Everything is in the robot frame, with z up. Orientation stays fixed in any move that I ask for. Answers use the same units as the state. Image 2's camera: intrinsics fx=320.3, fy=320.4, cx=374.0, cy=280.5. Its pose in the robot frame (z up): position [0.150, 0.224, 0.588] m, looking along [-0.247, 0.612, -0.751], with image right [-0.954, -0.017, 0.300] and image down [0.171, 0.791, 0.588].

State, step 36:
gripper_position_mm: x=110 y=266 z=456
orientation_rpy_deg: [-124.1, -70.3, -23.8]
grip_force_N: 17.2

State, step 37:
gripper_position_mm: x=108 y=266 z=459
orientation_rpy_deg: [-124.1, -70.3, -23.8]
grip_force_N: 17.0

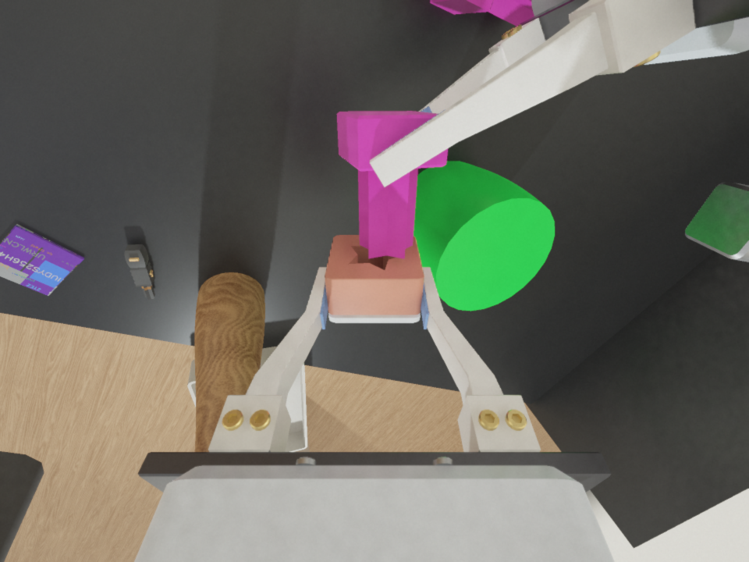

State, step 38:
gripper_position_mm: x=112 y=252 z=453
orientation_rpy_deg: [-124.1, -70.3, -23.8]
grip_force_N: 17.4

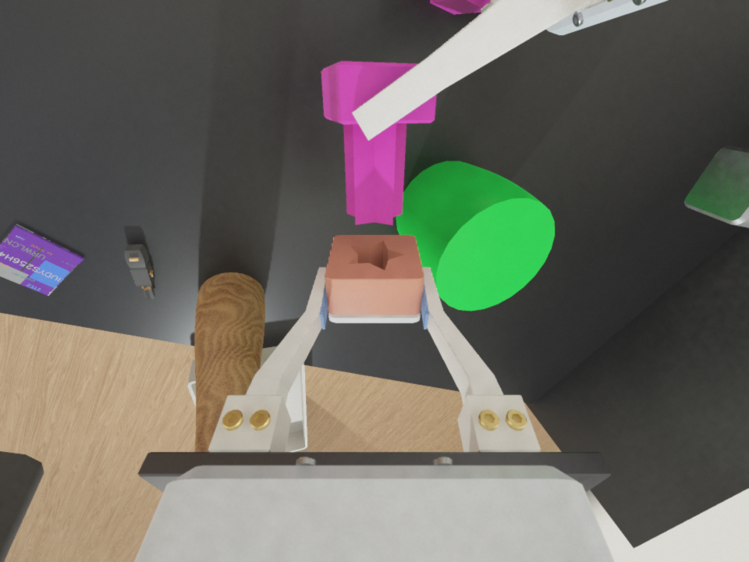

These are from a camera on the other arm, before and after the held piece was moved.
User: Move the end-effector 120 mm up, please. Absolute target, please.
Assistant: x=112 y=252 z=573

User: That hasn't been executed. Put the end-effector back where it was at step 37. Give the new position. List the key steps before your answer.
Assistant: Now at x=112 y=252 z=453
Move by x=-4 y=14 z=6
x: 112 - 4 = 108
y: 252 + 14 = 266
z: 453 + 6 = 459
So: x=108 y=266 z=459
